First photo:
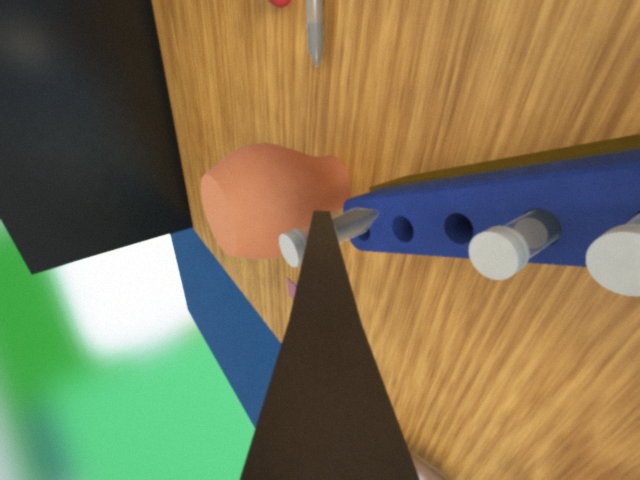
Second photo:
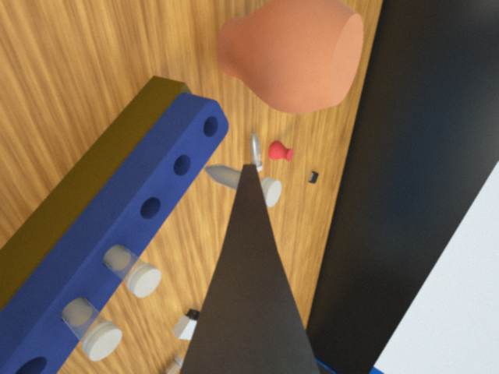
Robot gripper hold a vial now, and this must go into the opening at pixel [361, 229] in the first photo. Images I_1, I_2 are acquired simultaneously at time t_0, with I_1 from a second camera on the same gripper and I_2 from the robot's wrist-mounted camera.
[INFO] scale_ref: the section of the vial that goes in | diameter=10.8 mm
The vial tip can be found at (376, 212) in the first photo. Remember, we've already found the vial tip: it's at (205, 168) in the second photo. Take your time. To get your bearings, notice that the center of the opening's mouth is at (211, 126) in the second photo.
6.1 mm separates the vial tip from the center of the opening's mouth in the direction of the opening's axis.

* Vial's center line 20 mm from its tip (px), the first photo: (339, 228)
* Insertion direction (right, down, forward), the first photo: [0.80, -0.31, 0.51]
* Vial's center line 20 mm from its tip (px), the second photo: (234, 179)
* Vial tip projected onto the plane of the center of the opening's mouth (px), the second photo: (197, 165)
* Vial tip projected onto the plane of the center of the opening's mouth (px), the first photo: (386, 208)
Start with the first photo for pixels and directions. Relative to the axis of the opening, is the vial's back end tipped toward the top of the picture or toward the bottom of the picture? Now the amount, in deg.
2° down
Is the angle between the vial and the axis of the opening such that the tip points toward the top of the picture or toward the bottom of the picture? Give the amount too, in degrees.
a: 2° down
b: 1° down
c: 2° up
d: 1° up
c
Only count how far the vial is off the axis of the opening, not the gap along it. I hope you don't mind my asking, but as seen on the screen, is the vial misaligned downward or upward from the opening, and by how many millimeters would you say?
Upward, 5 mm
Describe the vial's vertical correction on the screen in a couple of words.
Move it down
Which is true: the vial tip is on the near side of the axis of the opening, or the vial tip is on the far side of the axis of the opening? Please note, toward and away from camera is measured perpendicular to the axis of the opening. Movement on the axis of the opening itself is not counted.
Near side
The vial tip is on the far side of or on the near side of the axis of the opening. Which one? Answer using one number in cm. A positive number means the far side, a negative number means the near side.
-2.2
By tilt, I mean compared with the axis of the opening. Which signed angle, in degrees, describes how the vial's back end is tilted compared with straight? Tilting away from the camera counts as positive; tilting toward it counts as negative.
+2°
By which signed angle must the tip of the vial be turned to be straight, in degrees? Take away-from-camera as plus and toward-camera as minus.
+2°
